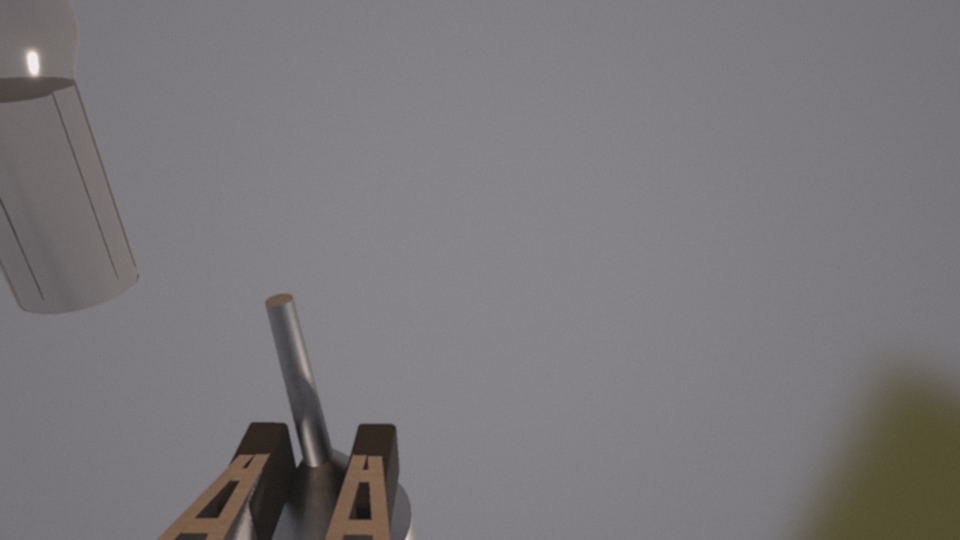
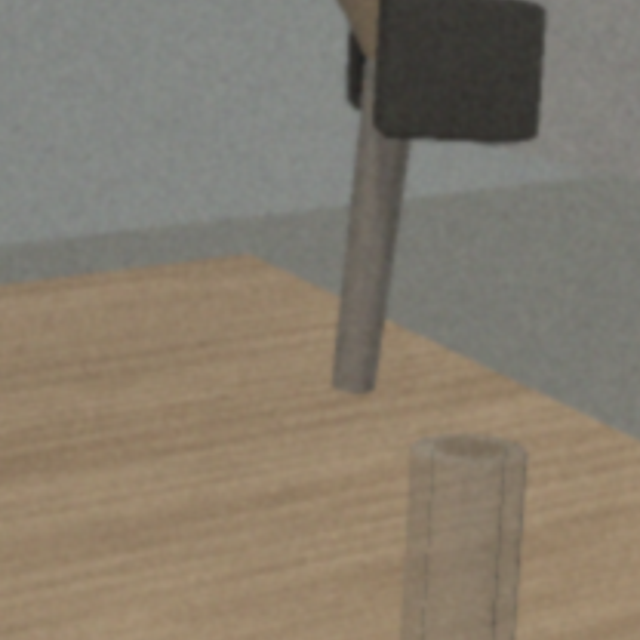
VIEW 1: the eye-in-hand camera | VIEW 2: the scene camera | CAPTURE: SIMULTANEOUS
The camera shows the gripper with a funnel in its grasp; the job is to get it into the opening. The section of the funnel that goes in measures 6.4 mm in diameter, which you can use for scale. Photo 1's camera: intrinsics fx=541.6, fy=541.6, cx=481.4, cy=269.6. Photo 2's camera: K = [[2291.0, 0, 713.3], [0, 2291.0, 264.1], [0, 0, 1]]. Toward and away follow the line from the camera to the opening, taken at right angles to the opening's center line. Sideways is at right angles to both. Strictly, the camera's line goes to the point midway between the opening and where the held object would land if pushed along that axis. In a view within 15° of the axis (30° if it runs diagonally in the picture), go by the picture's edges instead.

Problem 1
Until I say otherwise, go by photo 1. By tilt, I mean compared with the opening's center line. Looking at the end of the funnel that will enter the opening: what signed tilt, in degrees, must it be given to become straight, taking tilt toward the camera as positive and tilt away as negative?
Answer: 5°

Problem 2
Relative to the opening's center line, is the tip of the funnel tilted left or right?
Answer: Left

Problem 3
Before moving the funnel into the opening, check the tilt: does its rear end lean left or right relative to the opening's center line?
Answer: Right

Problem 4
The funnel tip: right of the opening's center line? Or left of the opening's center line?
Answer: Right

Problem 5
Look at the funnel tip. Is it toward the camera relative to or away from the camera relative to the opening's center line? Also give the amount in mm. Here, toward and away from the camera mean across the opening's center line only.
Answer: Away, 4.8 mm

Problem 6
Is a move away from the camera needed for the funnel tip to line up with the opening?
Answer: No
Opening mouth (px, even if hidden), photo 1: (81, 287)
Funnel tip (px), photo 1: (279, 299)
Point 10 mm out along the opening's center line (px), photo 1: (103, 343)
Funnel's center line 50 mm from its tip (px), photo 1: (327, 492)
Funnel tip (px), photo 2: (353, 386)
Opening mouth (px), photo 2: (469, 447)
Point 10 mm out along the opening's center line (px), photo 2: (474, 372)
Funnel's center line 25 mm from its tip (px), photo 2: (379, 179)
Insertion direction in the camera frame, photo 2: [-0.08, 0.98, 0.18]
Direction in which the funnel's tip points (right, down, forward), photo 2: [-0.16, 0.96, 0.23]
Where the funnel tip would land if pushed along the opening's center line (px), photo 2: (347, 494)
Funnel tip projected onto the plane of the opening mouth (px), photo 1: (267, 236)

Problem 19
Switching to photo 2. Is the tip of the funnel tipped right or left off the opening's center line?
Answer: Left
